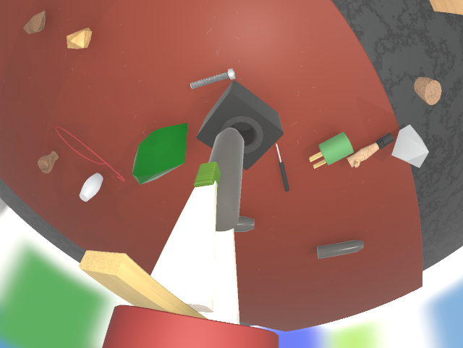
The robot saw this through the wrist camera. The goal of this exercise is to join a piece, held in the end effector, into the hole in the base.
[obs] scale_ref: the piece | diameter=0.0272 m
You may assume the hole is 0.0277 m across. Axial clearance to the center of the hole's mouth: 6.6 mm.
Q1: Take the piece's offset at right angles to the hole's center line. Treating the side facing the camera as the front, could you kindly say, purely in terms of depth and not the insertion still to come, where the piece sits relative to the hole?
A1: In front of it

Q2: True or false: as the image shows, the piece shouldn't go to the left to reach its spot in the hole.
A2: True
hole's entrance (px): x=241, y=136
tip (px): x=231, y=134
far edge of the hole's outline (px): x=239, y=147
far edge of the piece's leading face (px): x=230, y=141
